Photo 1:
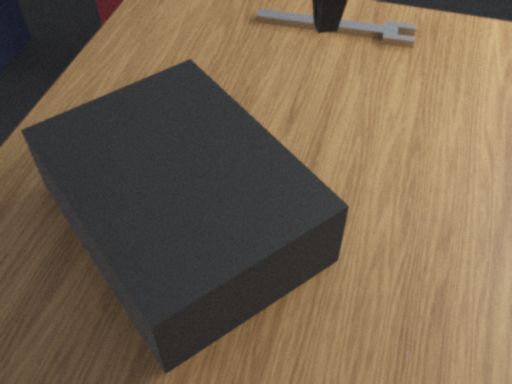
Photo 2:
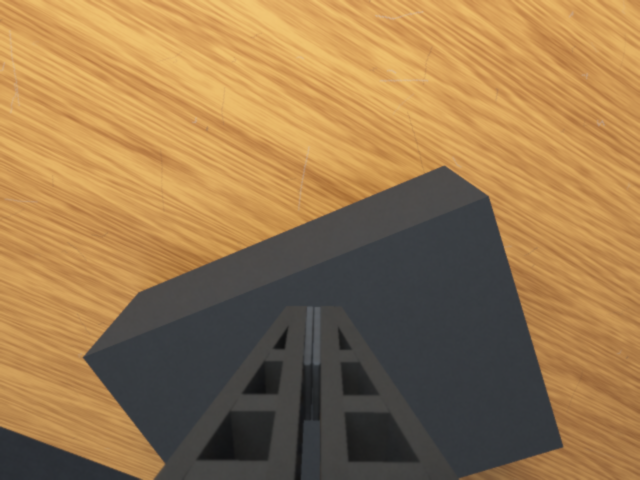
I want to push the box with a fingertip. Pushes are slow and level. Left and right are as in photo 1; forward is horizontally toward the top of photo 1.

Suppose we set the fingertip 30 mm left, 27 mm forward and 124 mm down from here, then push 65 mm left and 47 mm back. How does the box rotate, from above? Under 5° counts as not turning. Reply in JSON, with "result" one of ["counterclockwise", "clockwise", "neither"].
{"result": "neither"}
